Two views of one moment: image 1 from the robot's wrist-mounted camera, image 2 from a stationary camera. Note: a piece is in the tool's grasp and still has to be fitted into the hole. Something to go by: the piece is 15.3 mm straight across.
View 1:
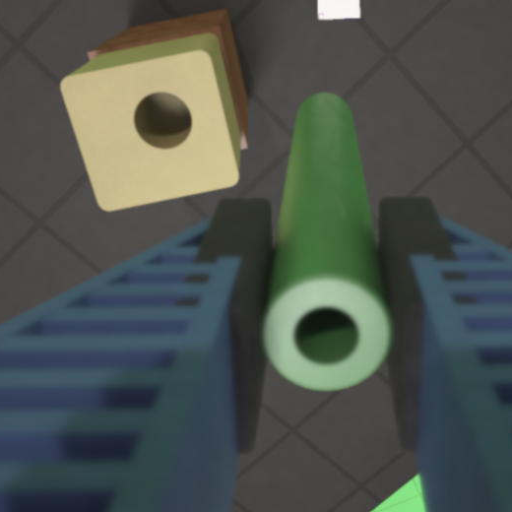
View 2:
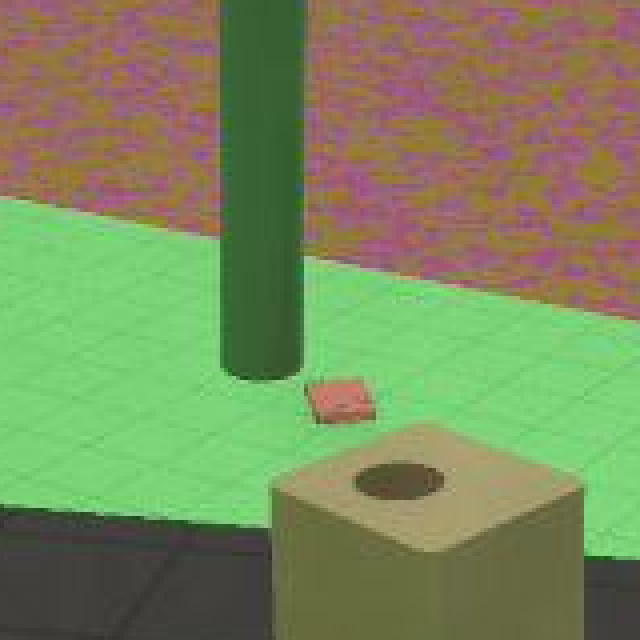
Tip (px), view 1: [324, 121]
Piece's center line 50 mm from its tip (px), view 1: [324, 170]
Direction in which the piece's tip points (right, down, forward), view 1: [-0.01, -0.38, 0.92]
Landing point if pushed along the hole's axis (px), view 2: [263, 403]
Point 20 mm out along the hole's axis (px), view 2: [396, 371]
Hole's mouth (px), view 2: [399, 481]
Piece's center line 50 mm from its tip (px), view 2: [262, 106]
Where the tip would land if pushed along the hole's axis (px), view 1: [321, 115]
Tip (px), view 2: [261, 363]
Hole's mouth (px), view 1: [163, 120]
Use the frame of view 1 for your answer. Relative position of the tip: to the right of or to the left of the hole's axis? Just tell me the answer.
Right
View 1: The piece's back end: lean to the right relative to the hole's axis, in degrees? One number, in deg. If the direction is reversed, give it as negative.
-5
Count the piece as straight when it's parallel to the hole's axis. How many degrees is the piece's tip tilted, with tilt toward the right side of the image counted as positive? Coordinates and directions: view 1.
5°
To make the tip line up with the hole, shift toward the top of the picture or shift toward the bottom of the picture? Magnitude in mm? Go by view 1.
Down, 1 mm
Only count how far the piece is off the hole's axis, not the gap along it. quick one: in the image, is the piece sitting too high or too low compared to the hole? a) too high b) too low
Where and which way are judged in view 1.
a
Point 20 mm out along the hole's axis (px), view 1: [154, 137]
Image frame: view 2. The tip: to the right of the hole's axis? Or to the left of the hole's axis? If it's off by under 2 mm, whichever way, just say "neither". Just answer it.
Left
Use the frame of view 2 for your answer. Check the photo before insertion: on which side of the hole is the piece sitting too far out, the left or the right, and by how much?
The left, 24 mm
